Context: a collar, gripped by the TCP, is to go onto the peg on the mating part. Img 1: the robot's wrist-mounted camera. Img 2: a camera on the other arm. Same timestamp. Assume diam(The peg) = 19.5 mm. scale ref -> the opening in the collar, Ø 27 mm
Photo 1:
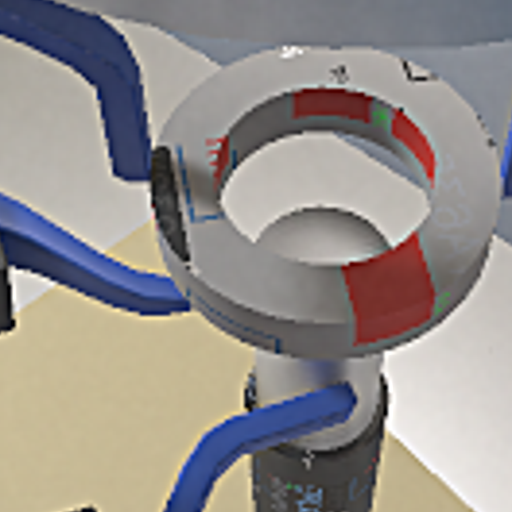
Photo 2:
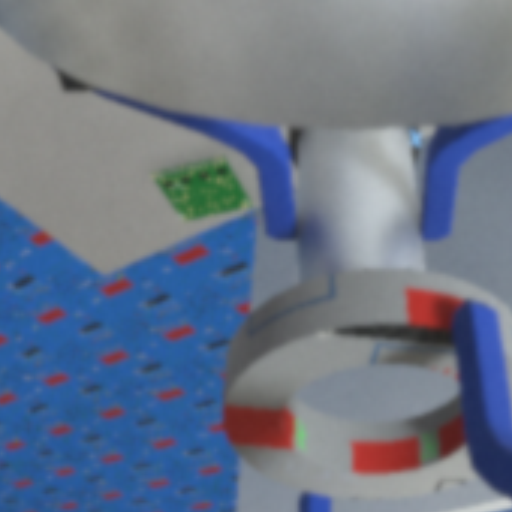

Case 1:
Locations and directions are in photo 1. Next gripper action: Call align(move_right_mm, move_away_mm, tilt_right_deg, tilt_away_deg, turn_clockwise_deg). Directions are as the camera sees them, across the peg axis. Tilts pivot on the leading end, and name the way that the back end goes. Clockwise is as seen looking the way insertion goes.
align(0.0, -2.2, 0, 0, 0)
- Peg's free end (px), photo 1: (322, 266)
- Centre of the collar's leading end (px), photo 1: (324, 214)
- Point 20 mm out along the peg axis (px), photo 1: (325, 175)
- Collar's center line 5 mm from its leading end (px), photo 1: (325, 190)
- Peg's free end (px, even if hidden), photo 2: (362, 316)
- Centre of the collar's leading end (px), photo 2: (378, 369)
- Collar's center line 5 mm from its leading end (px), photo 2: (379, 399)
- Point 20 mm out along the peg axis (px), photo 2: (366, 433)
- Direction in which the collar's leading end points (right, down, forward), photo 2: [-0.02, -0.77, 0.64]
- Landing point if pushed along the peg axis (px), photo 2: (375, 320)
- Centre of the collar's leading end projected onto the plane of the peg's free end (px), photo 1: (322, 252)
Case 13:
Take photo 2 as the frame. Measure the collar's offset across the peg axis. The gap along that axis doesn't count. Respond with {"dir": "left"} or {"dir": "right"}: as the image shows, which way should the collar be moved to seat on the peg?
{"dir": "left"}
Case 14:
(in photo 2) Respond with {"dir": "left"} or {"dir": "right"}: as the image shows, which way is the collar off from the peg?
{"dir": "right"}
